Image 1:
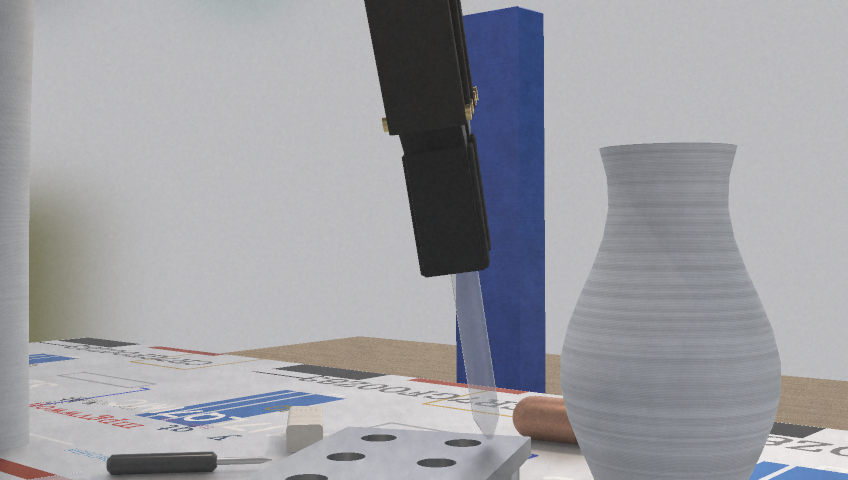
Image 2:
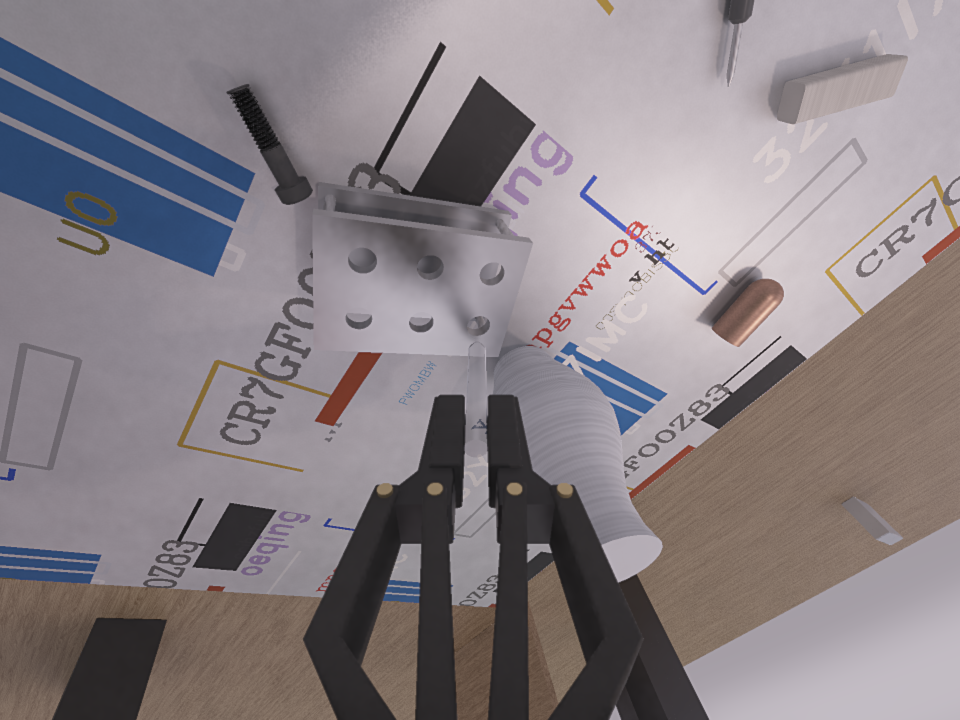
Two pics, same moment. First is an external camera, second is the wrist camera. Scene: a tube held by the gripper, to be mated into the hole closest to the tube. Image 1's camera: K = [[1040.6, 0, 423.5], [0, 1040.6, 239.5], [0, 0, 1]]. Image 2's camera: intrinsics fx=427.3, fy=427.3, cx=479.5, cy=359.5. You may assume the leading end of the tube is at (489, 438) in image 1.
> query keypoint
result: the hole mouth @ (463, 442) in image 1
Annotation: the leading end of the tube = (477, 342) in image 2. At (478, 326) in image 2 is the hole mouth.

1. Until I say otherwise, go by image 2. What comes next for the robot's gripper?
Tilt the tube's rear end 10° right and 11° away from the camera, pivoting on its tip. Move the tube 3.9 mm right and 8.4 mm toward the camera. Then guide it straight in.
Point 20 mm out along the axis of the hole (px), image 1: (462, 384)
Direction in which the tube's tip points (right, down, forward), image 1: [0.16, 0.96, 0.22]
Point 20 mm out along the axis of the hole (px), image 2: (487, 348)
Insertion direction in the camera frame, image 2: [-0.22, -0.62, 0.75]
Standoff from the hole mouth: 2.0 mm
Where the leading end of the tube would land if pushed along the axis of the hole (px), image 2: (476, 340)
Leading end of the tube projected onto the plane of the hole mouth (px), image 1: (489, 444)
